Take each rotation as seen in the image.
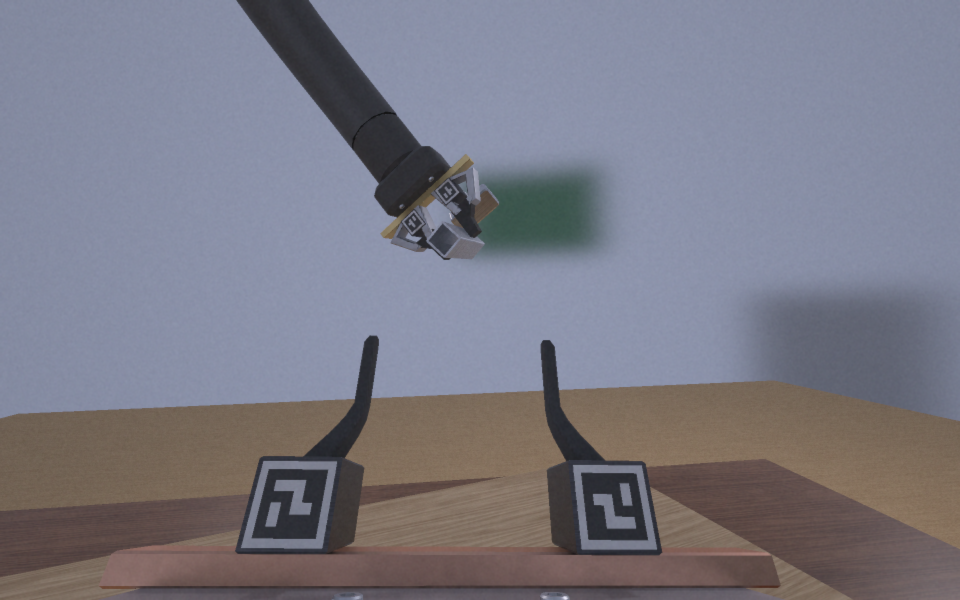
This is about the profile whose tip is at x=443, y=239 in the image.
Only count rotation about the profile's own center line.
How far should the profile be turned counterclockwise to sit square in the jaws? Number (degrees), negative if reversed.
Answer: -10
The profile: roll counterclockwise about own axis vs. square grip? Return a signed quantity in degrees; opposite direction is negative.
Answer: 10
